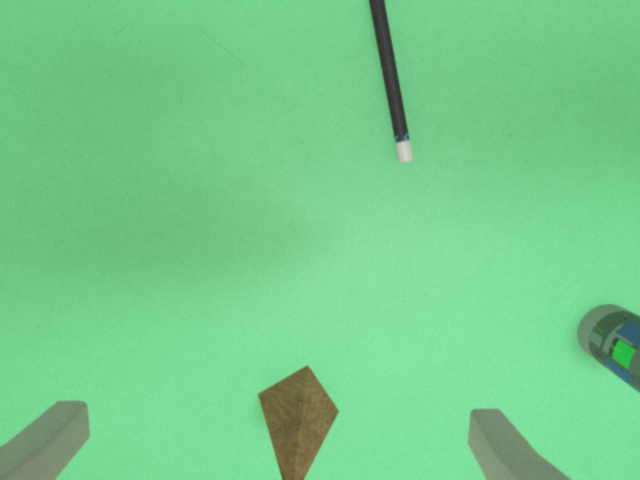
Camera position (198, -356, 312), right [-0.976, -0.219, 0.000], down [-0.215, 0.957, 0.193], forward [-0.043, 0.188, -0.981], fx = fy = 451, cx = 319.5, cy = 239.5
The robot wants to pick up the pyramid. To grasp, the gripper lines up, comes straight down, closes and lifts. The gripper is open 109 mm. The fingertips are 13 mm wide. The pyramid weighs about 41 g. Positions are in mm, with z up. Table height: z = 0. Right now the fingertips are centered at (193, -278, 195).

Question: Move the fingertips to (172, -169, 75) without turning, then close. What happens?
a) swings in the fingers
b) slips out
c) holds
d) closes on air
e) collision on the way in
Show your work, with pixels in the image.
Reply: Open fingertips: (203, 470) and (386, 474)
Their height above the table: 75 mm
Way in: clear.
The fingers overlap it by 15 mm from their tips.
Width at the pads: 16 mm
Once gripped, the pads press on it about 15° from head-on.
Weight: about 41 g
Center of mass: (297, 422), 0 mm horizontally from the middle of where it's gripped
The pads can hold that.
Answer: c

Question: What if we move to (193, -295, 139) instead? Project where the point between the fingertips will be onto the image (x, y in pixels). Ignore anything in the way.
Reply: (299, 304)

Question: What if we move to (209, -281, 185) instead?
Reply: (232, 385)
